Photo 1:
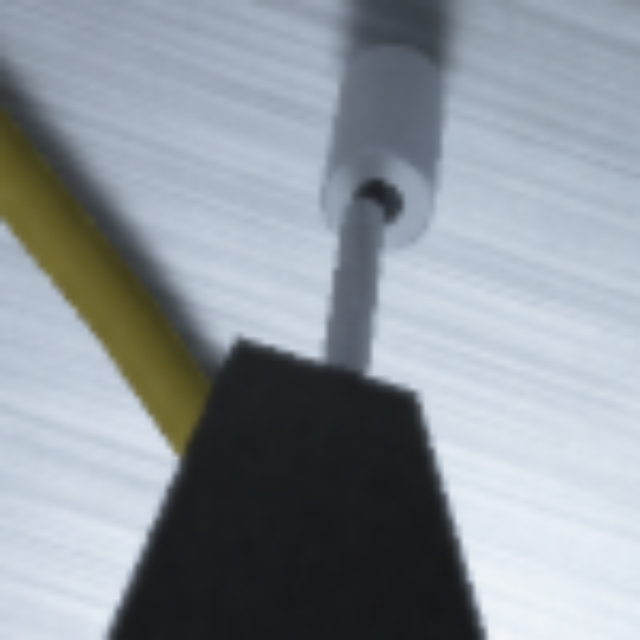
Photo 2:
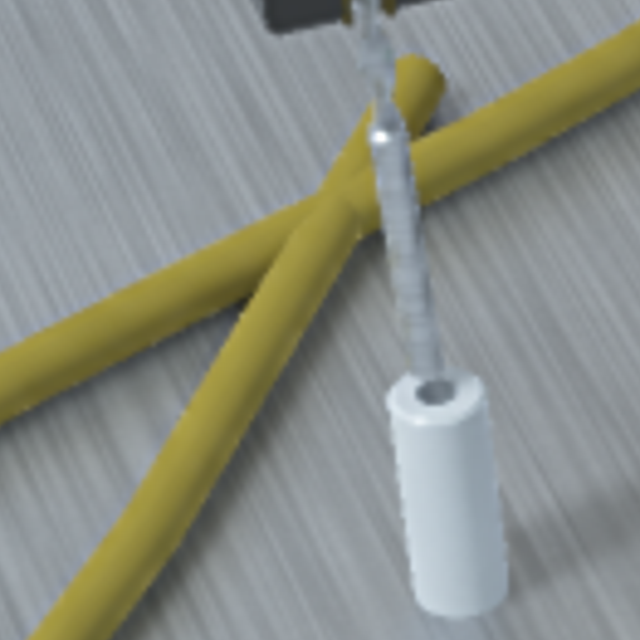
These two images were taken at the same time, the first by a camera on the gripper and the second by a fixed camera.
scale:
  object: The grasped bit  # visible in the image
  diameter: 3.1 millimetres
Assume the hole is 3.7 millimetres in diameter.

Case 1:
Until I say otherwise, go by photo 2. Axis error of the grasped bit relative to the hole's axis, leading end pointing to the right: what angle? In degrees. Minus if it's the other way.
1.6
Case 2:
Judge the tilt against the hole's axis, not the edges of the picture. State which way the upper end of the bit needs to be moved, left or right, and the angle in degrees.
Right, 1.6 degrees
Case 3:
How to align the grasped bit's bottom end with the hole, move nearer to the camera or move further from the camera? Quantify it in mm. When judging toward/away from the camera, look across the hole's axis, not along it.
Nearer, 0.6 mm
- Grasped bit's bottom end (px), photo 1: (363, 216)
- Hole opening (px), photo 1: (377, 203)
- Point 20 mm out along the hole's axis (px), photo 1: (359, 325)
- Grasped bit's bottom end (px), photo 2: (426, 370)
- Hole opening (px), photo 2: (436, 392)
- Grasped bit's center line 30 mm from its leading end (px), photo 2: (377, 71)
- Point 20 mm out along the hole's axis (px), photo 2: (411, 192)
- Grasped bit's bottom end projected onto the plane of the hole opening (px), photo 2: (429, 388)
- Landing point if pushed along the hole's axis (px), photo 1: (365, 205)
